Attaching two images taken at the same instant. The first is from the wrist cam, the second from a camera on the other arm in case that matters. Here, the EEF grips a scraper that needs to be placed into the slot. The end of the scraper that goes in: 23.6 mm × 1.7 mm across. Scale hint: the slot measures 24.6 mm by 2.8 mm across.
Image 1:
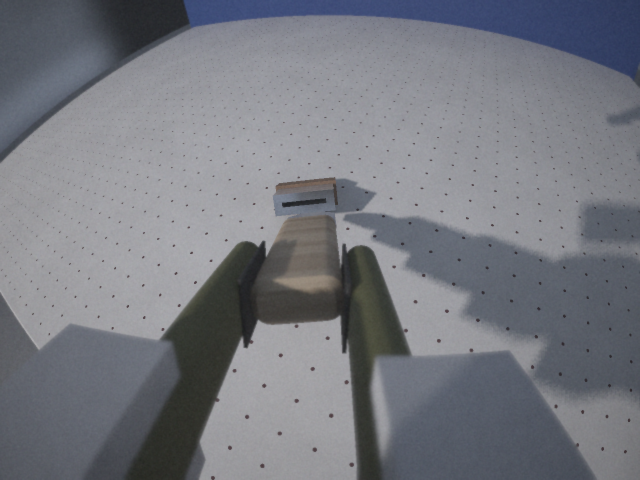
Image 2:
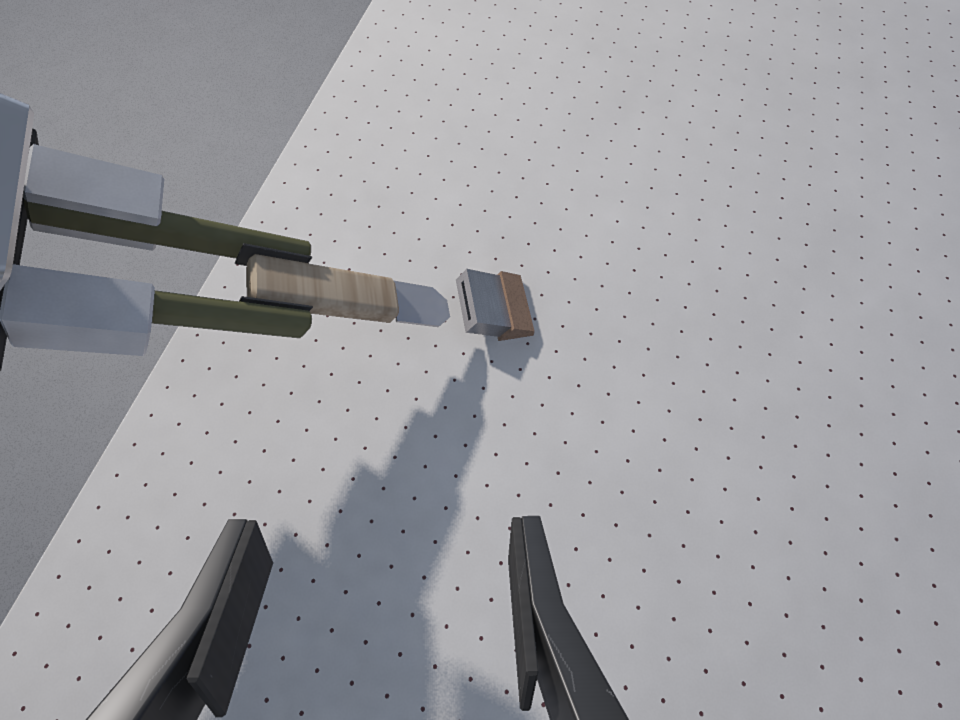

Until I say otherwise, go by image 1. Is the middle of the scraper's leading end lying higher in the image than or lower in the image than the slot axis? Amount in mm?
Lower, 4 mm

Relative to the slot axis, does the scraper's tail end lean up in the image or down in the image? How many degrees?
Up, 1.0 deg

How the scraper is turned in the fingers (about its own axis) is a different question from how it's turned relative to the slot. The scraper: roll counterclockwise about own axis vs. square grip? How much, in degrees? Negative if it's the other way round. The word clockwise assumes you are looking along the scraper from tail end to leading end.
7.7

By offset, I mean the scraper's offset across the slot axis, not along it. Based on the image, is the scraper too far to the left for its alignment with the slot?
No

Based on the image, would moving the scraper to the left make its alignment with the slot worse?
No

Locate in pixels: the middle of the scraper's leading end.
(312, 213)

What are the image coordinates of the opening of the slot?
(304, 202)

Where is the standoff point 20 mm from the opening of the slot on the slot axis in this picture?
(301, 210)

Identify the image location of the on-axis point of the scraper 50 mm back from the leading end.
(307, 241)

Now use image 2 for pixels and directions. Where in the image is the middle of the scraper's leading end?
(448, 308)

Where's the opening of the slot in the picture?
(466, 300)

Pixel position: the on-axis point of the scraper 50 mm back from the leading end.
(360, 296)

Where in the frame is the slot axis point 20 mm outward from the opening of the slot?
(434, 295)

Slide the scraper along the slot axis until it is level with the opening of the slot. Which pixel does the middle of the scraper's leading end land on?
(463, 311)

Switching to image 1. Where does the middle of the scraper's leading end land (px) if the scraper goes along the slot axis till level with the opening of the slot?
(312, 209)

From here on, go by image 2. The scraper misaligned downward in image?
Yes
